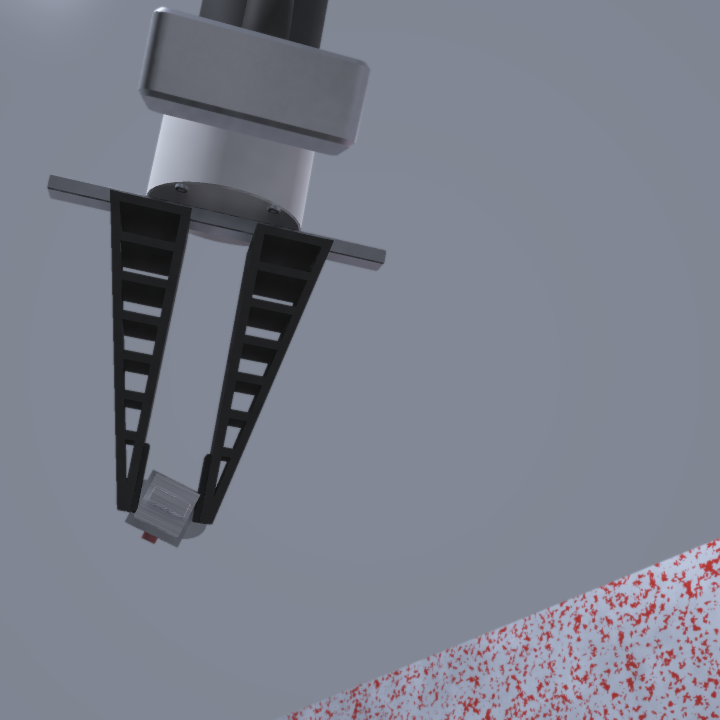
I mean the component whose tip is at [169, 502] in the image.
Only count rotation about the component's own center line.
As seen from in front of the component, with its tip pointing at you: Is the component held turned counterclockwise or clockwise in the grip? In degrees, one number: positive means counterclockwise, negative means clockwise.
-17
